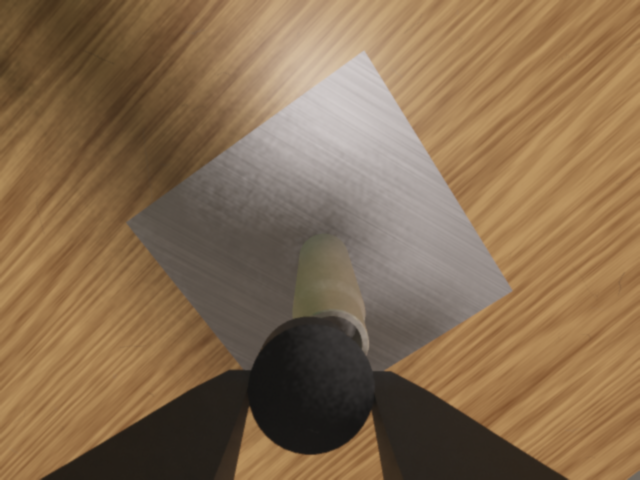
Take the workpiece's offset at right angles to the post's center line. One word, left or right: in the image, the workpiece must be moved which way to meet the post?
right
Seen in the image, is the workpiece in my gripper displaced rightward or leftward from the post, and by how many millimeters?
Leftward, 6 mm
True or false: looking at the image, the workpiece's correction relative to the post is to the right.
True
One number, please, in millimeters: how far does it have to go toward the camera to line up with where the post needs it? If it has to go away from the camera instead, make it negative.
+1 mm
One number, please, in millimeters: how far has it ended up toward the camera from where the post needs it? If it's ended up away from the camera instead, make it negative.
-1 mm
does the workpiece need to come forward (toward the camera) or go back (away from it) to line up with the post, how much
forward, 1 mm
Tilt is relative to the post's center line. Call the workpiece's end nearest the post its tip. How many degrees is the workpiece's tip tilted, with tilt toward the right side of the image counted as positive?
-3°
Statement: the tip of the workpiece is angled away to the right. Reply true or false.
false
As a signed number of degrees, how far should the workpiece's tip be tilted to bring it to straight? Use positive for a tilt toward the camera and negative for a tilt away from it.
+18°
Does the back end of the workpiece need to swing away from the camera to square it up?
Yes
